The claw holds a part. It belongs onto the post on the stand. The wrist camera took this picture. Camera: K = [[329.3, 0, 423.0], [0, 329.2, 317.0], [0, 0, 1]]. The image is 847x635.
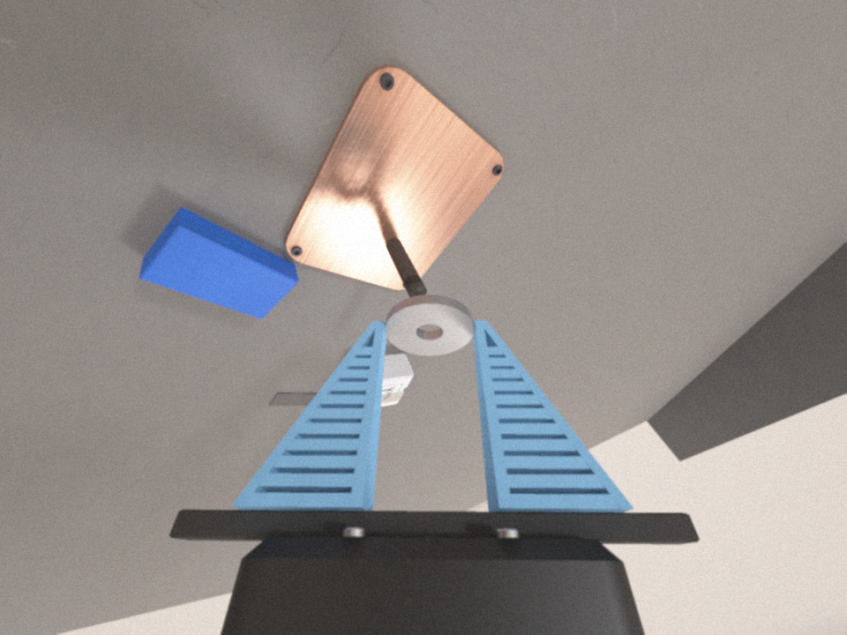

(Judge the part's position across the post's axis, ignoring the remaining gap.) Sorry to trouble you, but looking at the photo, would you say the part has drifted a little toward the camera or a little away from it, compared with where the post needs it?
toward
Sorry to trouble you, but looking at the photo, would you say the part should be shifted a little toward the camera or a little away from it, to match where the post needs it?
away
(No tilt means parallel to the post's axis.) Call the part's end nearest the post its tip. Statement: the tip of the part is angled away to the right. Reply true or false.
true
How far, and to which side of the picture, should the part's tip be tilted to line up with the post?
21° to the left
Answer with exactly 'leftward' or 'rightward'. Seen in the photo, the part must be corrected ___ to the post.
rightward
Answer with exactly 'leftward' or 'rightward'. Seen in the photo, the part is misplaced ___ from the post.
leftward
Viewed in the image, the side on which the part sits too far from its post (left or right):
Left
